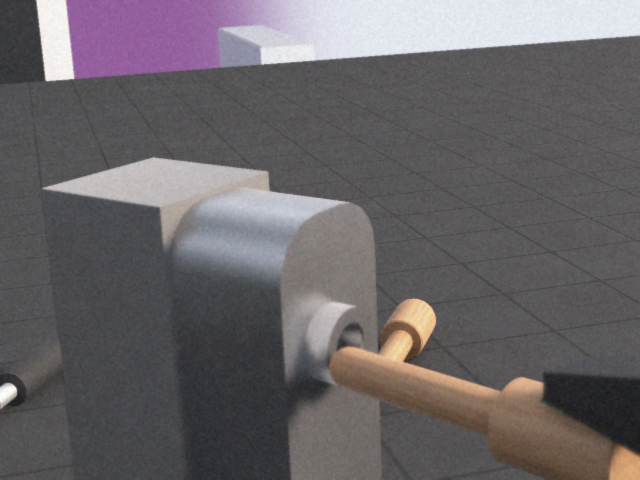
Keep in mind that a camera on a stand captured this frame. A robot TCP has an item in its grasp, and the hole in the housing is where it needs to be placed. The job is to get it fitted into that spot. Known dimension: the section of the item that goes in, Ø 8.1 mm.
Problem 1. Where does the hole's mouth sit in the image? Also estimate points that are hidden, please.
x=350, y=346
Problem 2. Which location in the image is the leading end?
x=334, y=363
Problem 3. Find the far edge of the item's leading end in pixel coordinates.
x=340, y=364
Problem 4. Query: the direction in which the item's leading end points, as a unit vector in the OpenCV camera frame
[-0.74, -0.16, 0.65]
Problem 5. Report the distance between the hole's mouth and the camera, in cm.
21.4 cm
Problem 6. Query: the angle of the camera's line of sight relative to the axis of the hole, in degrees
58
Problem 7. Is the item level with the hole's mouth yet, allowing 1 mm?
Yes
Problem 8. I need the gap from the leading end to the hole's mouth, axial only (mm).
0.2
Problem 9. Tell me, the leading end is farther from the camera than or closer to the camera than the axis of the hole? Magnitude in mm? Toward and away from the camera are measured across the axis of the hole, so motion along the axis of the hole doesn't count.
4.7 mm closer
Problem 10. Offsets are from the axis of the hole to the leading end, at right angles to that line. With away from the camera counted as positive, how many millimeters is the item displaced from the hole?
-4.7 mm
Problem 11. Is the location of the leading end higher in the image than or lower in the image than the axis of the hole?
Lower
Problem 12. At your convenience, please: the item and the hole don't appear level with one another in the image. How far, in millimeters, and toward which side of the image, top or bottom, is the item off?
Toward the bottom, 4.0 mm
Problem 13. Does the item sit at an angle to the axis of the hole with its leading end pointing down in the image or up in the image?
Up
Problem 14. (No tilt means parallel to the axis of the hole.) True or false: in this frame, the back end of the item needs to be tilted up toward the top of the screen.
True
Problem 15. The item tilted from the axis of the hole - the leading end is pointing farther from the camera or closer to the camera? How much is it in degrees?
6 degrees farther
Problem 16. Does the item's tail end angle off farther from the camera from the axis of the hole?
No
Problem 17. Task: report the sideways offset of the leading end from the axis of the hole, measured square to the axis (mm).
6.2
